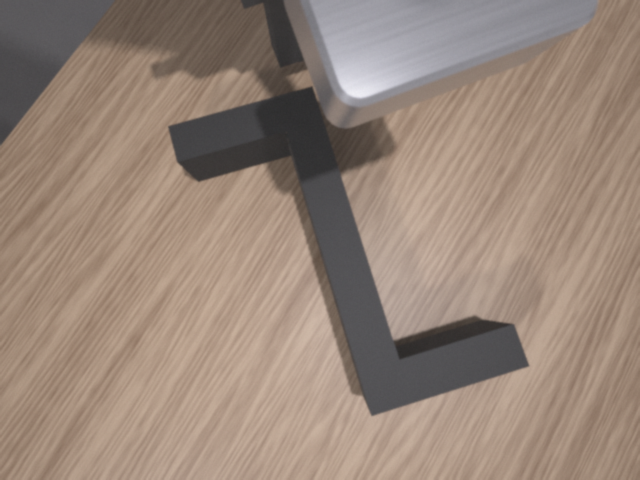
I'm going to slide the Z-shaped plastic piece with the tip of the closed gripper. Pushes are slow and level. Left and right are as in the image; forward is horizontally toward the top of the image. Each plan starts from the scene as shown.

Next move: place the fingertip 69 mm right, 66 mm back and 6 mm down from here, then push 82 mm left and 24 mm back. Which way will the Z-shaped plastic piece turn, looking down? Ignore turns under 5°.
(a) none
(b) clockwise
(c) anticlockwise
c

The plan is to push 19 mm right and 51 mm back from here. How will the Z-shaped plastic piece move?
It slides along with almost no turn.

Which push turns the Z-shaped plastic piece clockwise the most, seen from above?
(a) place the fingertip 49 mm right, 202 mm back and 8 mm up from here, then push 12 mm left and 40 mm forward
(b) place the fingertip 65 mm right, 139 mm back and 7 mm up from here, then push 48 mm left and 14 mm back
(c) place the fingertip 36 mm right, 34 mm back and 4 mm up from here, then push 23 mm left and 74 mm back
(b)

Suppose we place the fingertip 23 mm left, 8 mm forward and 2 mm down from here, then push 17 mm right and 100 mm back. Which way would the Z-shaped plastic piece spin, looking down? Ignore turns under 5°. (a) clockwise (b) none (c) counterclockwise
c

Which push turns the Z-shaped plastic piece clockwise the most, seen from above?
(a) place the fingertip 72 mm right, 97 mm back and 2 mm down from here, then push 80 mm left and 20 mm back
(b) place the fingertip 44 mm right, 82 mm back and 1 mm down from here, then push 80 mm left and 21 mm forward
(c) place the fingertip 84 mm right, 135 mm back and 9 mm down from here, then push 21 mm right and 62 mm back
(c)

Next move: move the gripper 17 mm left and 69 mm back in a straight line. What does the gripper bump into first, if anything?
The Z-shaped plastic piece
